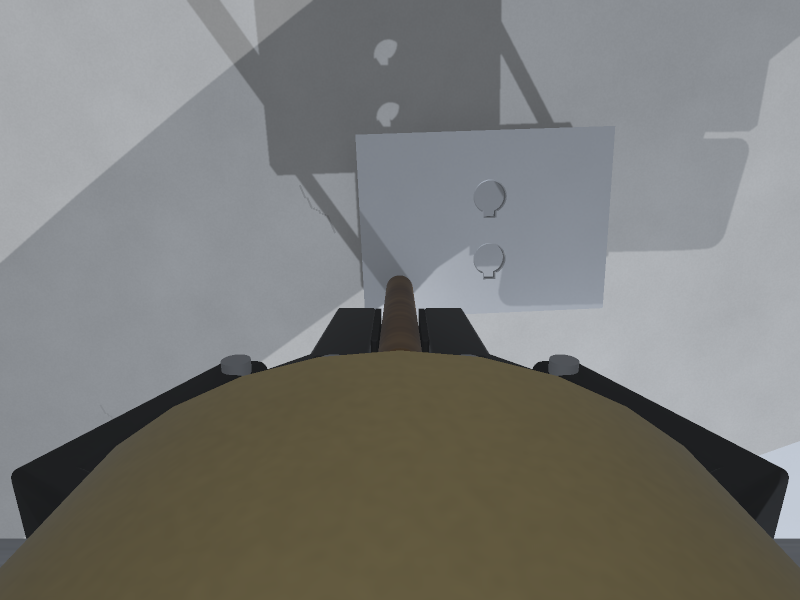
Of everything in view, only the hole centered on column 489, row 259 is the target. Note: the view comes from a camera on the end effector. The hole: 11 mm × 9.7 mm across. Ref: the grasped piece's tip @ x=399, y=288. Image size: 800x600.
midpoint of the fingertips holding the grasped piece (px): x=399, y=335
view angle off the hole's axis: 16°
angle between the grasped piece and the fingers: 4°
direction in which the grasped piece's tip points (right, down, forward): [0.00, -0.22, 0.98]
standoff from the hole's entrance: 0 mm
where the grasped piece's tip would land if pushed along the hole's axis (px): x=399, y=288

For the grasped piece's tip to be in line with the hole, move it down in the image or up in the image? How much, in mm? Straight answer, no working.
up, 9 mm

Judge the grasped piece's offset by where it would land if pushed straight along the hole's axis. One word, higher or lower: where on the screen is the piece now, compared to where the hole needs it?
lower

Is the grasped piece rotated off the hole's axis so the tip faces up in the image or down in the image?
down
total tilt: 3°
